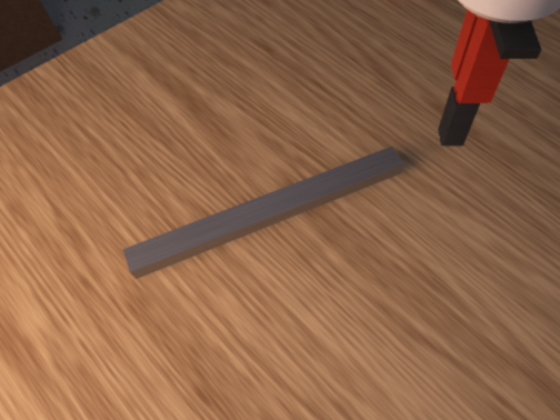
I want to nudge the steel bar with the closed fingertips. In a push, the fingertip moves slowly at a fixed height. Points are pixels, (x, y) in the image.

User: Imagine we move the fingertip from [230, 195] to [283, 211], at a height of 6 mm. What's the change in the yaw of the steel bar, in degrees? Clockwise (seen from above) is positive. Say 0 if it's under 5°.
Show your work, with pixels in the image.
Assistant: In the image, it goes mostly right.
The center of mass is at [271, 208].
The push's line passes through the center of mass.
Pushing right, through the center of mass, slides it with almost no turn.
Answer: 0
